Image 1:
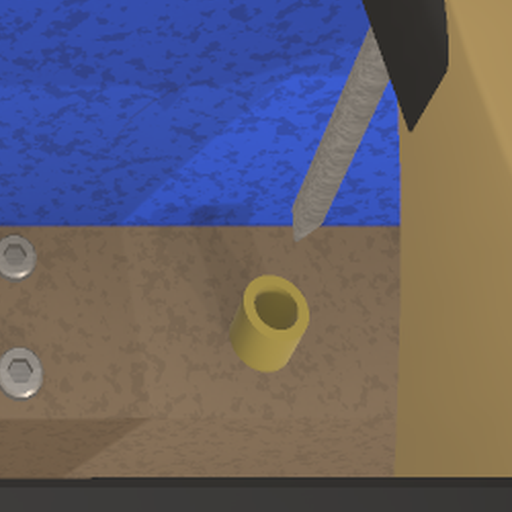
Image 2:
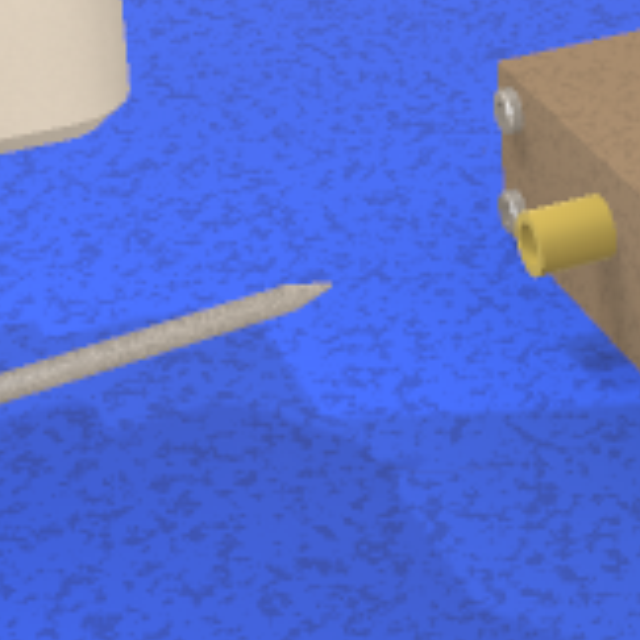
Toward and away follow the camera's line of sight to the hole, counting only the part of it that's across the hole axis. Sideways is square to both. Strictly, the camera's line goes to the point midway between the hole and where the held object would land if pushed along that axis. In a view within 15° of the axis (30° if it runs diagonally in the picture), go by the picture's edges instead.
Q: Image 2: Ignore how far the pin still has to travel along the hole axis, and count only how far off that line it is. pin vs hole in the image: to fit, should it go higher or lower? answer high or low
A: low
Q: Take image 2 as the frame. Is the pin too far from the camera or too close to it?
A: Too close to the camera, by 6.5 mm.
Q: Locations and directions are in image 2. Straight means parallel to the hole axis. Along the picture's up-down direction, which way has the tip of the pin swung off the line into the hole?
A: Upward
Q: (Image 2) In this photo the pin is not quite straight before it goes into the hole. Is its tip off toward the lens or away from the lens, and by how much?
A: Toward the lens, 6°
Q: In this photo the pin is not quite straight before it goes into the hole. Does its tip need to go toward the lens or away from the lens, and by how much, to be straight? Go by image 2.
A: Away from the lens, 6°
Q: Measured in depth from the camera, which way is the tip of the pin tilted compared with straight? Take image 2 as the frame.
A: Toward the camera
